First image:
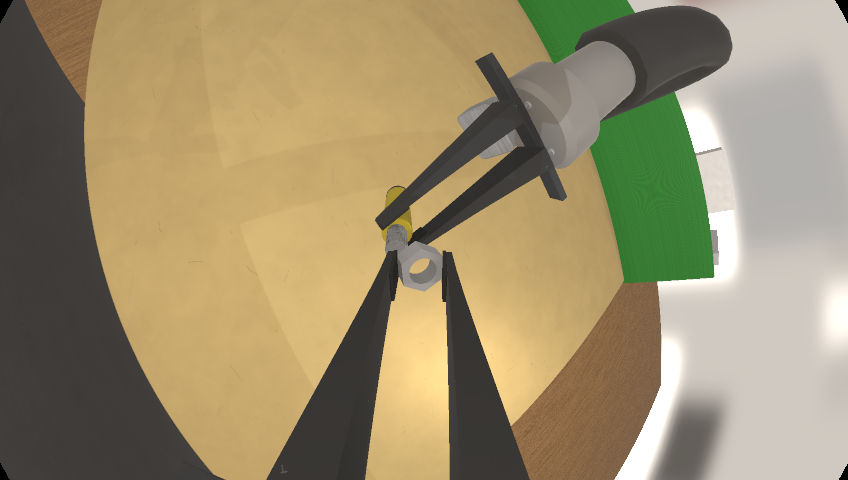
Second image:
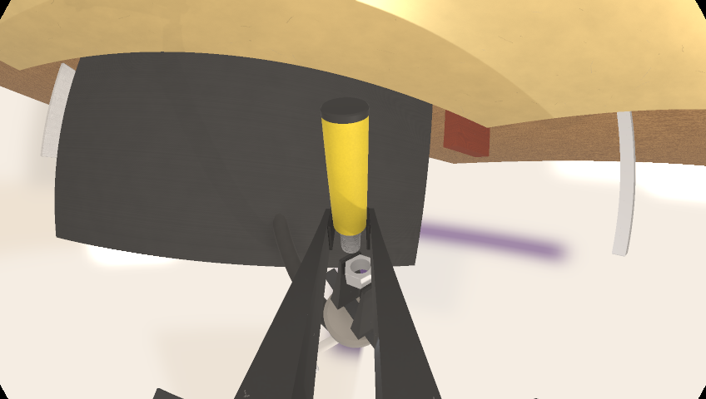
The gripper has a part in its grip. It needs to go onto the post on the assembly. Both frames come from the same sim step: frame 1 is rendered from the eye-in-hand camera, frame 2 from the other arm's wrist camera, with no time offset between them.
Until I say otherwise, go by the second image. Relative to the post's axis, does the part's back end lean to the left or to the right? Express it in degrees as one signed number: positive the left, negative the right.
-4
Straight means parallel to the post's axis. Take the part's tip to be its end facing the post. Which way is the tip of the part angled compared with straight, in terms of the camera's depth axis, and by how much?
Away from the camera, 13°
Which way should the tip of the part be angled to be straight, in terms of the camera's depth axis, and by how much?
Toward the camera, 13°
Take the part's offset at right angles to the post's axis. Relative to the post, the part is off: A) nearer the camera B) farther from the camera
A
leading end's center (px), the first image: [416, 261]
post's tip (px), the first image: [396, 250]
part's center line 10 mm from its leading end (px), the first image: [423, 271]
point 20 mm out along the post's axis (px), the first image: [396, 271]
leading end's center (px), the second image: [360, 266]
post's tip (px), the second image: [350, 245]
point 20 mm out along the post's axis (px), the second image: [351, 262]
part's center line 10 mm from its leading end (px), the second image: [361, 276]
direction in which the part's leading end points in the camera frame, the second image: [-0.10, -0.85, -0.52]
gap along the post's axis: 0.0110 m
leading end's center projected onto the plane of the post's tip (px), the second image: [360, 256]
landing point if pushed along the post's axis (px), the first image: [415, 250]
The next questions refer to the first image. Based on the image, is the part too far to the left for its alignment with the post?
No
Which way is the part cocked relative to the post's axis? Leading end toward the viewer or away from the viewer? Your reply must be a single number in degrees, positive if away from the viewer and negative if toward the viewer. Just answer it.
4
